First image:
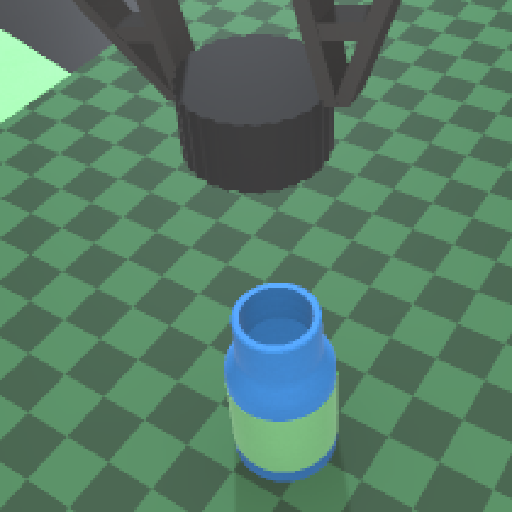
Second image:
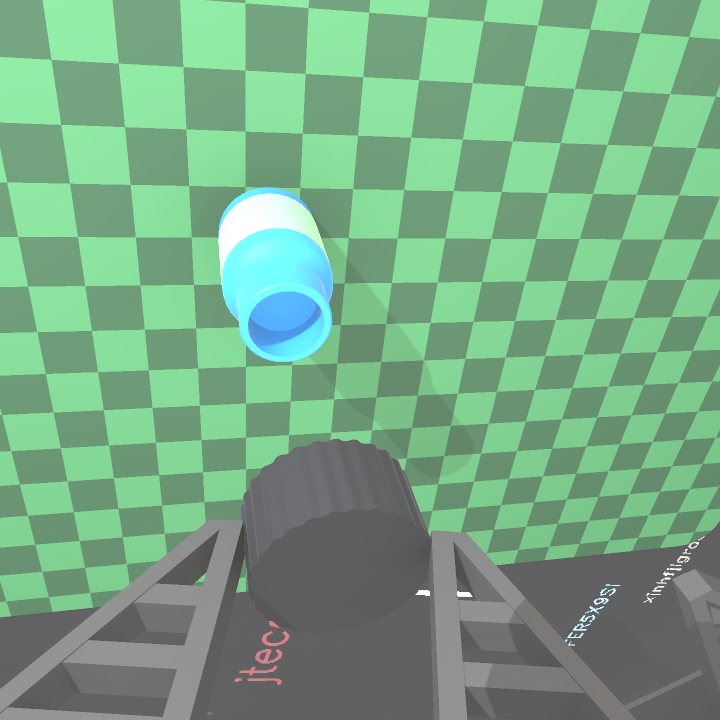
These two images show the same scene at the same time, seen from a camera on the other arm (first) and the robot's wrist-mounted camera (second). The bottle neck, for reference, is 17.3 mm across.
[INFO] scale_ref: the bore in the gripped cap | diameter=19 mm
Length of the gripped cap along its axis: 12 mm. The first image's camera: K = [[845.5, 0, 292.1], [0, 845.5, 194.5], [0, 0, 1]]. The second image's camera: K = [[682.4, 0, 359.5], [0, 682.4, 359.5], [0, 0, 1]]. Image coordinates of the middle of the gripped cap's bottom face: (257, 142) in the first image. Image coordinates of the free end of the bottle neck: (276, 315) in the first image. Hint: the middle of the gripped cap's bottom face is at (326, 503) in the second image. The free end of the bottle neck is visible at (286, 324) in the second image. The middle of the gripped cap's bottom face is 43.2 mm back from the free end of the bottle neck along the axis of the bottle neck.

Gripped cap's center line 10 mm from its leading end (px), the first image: (254, 88)
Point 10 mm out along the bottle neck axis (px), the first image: (273, 279)
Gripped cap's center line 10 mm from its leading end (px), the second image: (340, 561)
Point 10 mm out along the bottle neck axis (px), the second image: (292, 355)
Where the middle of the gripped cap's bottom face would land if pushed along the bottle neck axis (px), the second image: (290, 334)
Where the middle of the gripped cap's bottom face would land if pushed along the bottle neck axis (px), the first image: (273, 324)
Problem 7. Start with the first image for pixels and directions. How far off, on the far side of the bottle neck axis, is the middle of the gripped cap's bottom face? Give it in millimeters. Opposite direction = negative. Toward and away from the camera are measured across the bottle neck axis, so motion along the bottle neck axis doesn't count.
-2.2
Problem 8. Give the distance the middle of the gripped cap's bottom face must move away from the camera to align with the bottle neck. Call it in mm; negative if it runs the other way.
2.2
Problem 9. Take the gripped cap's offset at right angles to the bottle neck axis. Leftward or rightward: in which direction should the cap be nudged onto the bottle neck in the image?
Rightward
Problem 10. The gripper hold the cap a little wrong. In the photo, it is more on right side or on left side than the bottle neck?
Left side
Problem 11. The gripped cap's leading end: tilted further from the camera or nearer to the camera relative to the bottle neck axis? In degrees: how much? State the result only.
1 degree further
